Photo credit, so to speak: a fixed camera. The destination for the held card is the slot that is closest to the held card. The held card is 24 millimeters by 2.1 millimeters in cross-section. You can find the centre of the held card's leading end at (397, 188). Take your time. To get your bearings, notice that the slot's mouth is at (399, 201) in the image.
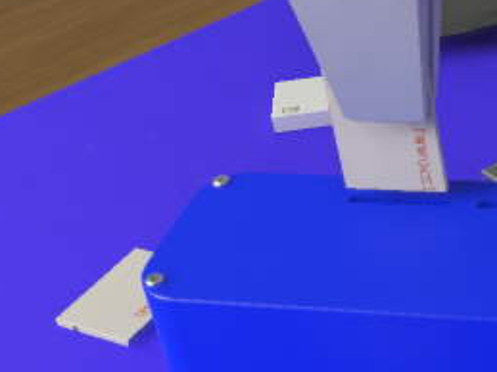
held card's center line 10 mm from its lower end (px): (390, 151)
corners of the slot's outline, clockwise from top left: (351, 195), (451, 200), (448, 206), (348, 202)
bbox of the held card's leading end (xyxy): [346, 183, 448, 192]
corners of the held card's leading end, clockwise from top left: (349, 183), (448, 187), (446, 192), (346, 188)
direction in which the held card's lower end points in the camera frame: [0.11, 0.82, 0.56]
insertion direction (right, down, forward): [0.11, 0.82, 0.56]
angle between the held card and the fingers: 0°
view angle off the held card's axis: 57°
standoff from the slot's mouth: 3.7 mm
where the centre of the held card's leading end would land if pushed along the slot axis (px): (399, 201)
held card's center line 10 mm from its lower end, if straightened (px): (390, 151)
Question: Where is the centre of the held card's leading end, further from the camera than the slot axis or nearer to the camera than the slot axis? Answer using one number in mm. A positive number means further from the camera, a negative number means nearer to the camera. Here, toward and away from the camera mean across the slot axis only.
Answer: -0.1
